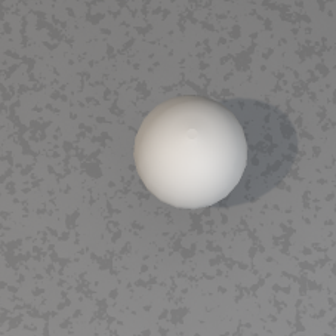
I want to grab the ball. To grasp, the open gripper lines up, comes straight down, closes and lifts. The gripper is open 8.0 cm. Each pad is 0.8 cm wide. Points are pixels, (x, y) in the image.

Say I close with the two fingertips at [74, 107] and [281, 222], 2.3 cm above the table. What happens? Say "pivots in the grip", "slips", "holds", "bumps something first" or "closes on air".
holds
